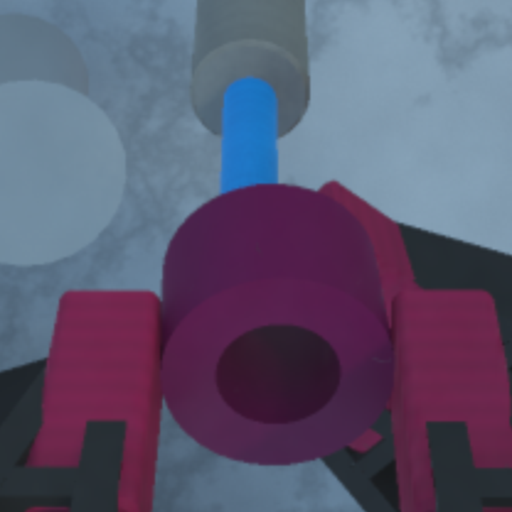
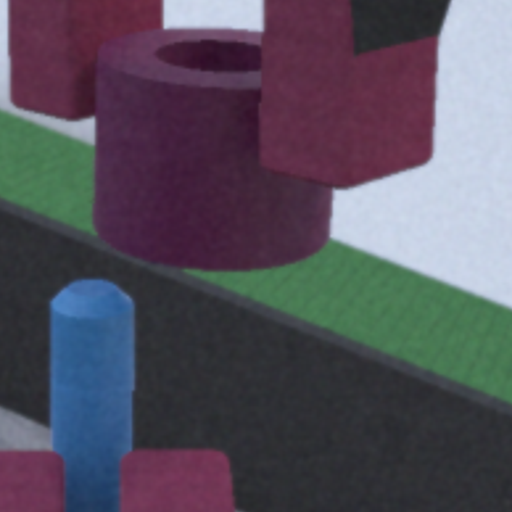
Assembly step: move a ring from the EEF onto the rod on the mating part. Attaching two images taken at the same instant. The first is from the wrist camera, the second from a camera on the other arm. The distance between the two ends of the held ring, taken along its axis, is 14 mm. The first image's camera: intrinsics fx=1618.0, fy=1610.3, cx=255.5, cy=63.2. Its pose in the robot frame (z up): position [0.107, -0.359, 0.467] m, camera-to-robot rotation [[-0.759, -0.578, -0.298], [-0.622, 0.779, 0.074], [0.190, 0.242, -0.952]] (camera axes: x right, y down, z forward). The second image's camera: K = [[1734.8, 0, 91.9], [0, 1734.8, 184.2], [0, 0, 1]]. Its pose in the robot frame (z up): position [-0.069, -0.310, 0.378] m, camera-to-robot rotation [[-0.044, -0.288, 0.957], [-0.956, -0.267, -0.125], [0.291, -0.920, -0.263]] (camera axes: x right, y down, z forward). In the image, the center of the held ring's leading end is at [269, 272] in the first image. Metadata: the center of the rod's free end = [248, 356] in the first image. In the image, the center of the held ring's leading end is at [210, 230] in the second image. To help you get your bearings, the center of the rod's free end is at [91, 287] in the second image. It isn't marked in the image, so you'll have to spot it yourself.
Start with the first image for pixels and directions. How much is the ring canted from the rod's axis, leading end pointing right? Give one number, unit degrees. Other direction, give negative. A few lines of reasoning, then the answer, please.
Leading end at [269, 272]
10 mm back along its center line: [275, 345]
If it were straight, that would be at [270, 345]
The difference has a component of 5.3 px right
At about 12.79 px/mm, that's 5.3 / 12.79 = 0.4 mm
Its rear end leans asin(0.4 / 10) = 2° that way, so its leading end points left
So: -2
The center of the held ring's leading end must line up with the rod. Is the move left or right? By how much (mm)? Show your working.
Leading end at [269, 272], rod at [248, 356]
Gap along the axis ≈ 2.5 mm
Pushed straight on, it lands at [269, 256]
Its miss has a component of 21.6 px right
Scale that way ≈ 11.56 px/mm
Offset = 21.6 / 11.56 = 1.9 mm
So: Left, 1.9 mm
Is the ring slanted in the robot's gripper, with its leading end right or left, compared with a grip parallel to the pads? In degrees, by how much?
Left, 3°
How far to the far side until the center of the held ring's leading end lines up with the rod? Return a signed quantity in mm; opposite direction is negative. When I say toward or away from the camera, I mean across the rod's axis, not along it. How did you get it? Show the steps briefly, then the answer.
The first image: leading end at [269, 272], rod at [248, 356]
The second image: leading end at [210, 230], rod at [91, 287]
Let g be the gap along the axis, d the offset away from the first image's camera, and s the offset to the right in the first image
s ≈ 1.9 mm
In the first image it looks -6.9 mm out along the axis: 0.61 g + 0.79 d - 0.01 s = -6.9
In the second image it looks 4.3 mm out along the axis: 0.94 g - 0.24 d - 0.25 s = 4.3
Solving: g = 2.4 mm, d = -10.6 mm
So: 10.6
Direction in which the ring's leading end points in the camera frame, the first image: [-0.04, -0.46, 0.89]
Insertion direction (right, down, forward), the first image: [0.00, -0.46, 0.89]
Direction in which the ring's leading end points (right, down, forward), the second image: [-0.03, 0.95, 0.32]
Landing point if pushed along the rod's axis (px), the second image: [210, 260]
